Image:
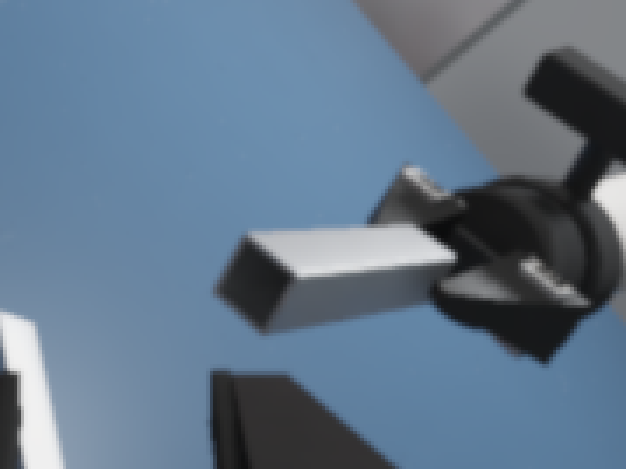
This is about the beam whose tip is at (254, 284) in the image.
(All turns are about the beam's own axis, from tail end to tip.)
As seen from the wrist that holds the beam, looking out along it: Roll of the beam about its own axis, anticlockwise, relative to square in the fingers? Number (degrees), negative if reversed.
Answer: -4
